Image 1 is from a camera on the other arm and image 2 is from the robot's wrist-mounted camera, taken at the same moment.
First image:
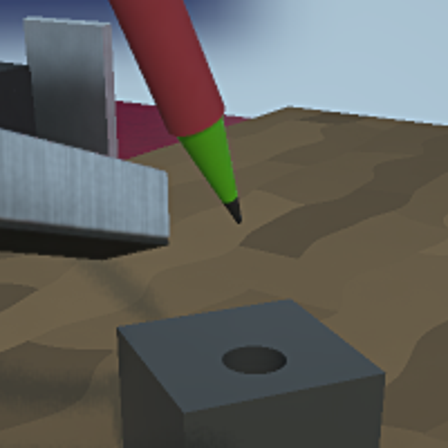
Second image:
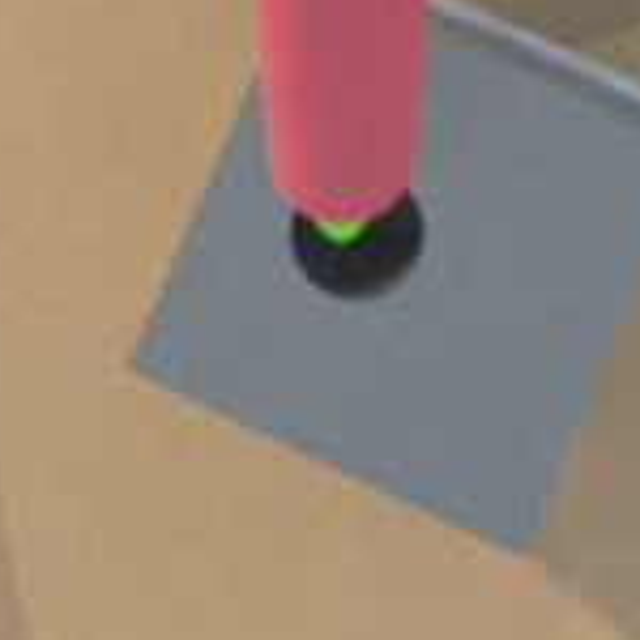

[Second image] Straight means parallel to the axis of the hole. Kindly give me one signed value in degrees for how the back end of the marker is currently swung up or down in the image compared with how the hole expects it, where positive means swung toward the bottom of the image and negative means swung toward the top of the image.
-26°
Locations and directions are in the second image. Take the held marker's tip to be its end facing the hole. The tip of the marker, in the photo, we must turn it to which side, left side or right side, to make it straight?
right
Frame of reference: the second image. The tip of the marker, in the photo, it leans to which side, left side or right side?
left
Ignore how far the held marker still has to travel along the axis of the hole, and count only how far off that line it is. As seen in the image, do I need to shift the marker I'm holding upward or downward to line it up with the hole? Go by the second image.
downward
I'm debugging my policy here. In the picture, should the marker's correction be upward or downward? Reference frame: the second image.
Downward
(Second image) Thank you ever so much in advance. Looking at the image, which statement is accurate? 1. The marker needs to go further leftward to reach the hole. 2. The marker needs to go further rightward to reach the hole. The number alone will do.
1
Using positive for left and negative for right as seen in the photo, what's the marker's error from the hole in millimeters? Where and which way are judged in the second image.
-0.8 mm
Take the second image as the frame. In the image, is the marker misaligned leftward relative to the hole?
No
